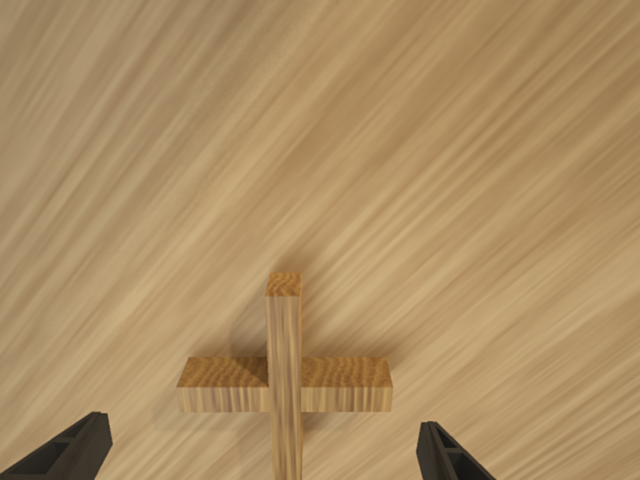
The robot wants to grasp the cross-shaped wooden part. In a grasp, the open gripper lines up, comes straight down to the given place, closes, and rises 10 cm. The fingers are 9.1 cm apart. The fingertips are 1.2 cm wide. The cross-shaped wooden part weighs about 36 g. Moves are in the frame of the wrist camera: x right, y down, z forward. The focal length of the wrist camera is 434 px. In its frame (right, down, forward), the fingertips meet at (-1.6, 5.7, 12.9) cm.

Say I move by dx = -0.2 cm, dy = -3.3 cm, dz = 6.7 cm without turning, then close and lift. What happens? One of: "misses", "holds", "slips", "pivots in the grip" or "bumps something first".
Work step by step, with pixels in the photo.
Open fingertips: (178, 289) and (380, 297)
Their height above the table: 0.5 cm
Way in: clear.
The fingers overlap it by 1.7 cm from their tips.
Width at the pads: 1.4 cm
Once gripped, the pads press on it head-on.
Weight: about 36 g
Center of mass: (286, 383), 4.6 cm horizontally from the middle of where it's gripped
The pads can hold that.
Answer: holds
